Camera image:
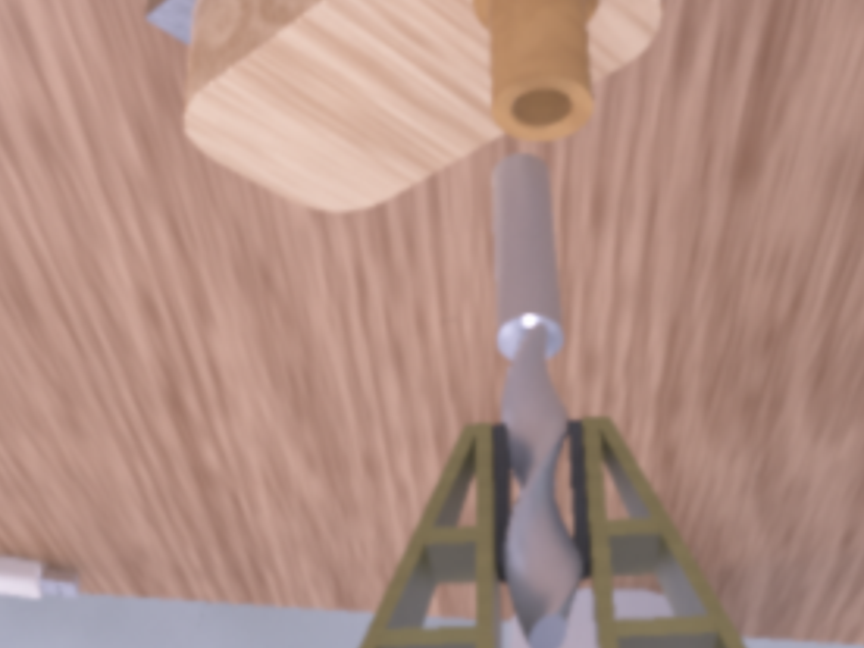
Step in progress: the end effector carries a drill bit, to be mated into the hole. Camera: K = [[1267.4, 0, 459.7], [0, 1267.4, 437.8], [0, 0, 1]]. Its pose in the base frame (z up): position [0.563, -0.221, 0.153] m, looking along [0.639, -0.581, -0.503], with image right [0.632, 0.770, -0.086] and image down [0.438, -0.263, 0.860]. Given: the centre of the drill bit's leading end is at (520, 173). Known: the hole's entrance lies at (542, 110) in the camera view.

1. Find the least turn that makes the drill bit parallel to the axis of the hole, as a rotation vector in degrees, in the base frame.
[10, 14, -2]

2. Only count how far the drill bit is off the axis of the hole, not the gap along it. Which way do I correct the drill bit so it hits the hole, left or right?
right

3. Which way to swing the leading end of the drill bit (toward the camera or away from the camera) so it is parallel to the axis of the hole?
toward

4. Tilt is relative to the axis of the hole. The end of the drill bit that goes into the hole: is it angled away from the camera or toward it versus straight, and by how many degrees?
Away from the camera, 17°

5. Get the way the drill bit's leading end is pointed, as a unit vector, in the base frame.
[0.09, -0.19, -0.98]

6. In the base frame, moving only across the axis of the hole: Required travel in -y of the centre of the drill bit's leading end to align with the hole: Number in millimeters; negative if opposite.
-2.9

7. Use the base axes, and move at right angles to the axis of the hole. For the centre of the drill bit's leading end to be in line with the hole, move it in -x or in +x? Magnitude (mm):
+x, 1.3 mm
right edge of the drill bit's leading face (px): (544, 171)
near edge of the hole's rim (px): (541, 90)
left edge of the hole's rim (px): (512, 112)
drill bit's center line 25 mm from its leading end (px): (528, 311)
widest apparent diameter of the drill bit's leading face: 46 px
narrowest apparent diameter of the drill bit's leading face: 38 px

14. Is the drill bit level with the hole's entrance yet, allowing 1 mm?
no
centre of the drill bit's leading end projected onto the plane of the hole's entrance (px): (518, 114)
